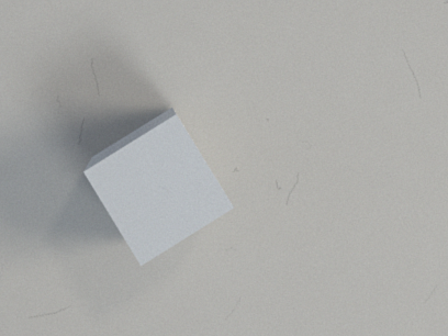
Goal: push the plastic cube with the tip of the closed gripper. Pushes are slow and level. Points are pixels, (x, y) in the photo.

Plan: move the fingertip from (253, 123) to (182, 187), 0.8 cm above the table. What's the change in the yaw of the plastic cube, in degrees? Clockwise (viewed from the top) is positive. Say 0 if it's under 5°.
45
